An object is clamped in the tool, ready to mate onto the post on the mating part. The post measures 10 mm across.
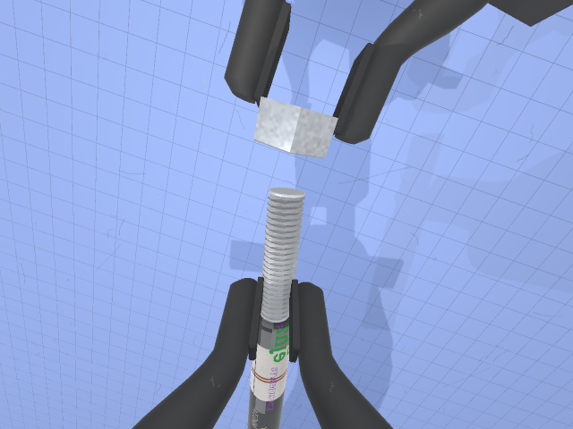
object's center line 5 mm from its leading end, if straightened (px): [291, 123]
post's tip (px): [287, 190]
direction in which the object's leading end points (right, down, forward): [-0.24, 0.87, 0.43]
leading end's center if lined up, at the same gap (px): [291, 146]
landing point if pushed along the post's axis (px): [285, 192]

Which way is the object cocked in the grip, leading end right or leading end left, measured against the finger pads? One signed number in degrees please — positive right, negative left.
+7
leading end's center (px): [289, 146]

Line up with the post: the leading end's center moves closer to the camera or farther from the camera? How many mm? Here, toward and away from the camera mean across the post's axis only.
1.8 mm farther

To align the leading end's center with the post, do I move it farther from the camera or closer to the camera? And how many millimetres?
1.8 mm farther

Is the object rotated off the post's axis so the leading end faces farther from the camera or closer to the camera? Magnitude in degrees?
9° farther

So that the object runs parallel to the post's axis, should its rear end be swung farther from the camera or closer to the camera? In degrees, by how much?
9° farther
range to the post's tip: 5.6 cm
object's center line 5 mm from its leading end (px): [295, 124]
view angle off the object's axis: 82°
